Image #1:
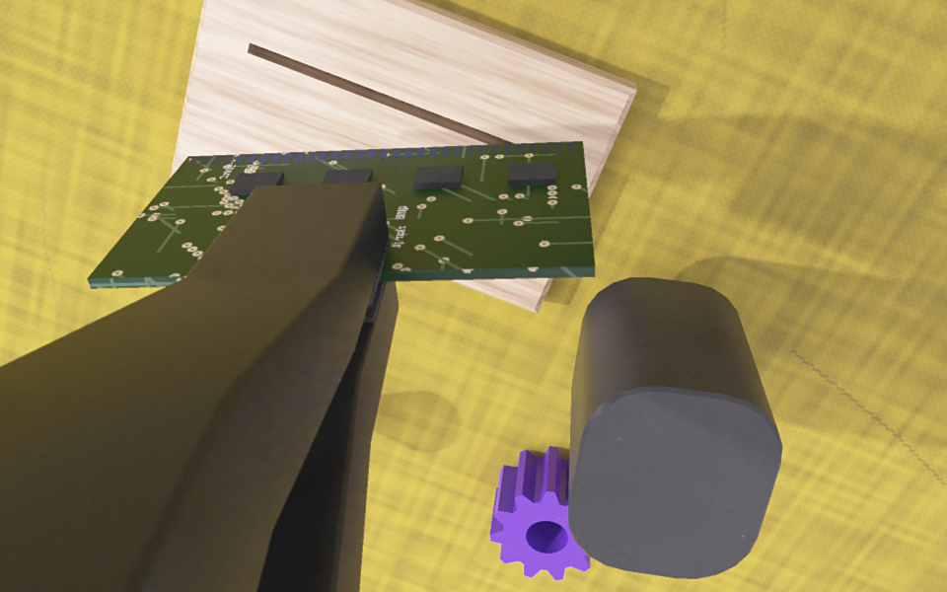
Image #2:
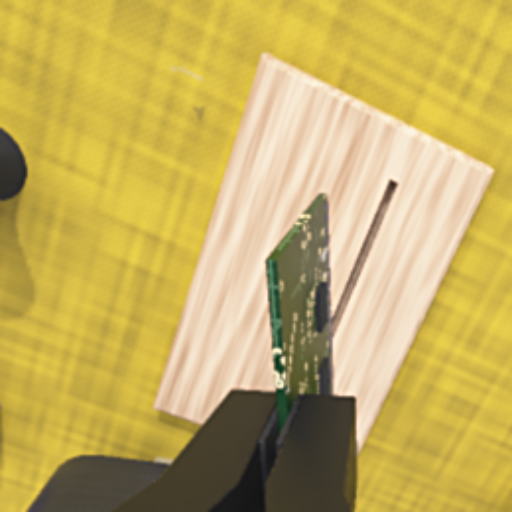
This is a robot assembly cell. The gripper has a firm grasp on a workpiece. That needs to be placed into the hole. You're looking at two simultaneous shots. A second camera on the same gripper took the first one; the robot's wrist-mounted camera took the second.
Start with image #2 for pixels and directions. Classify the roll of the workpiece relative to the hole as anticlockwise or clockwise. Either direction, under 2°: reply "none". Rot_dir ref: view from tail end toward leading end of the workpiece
anticlockwise
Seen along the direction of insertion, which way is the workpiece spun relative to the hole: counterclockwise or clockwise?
It's spun counterclockwise.
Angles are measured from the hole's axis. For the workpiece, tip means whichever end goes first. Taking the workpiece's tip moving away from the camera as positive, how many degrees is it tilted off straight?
-3°
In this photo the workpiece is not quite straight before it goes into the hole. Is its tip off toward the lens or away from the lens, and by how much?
Toward the lens, 3°
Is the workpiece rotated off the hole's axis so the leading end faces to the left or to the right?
right
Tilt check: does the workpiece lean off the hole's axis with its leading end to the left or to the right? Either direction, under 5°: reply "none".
right
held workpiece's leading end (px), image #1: x=382, y=152
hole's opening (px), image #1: x=411, y=109
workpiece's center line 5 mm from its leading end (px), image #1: x=377, y=165
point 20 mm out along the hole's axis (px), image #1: x=390, y=138
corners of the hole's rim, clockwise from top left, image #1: x=253, y=43, x=569, y=164, x=565, y=173, x=250, y=54
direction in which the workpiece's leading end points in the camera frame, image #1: [0.07, -0.55, 0.83]
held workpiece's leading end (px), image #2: x=329, y=367
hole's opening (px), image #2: x=335, y=320
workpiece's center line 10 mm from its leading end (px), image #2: x=320, y=390
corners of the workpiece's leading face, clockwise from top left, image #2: x=319, y=200, x=328, y=200, x=337, y=498, x=330, y=498
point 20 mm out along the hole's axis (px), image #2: x=332, y=353
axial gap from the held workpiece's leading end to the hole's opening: 27.3 mm
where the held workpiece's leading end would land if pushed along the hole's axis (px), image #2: x=334, y=321
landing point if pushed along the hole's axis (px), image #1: x=411, y=110
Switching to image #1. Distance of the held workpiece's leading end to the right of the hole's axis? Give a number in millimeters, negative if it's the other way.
0.1
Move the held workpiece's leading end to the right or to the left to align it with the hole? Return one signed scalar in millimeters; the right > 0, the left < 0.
-0.1
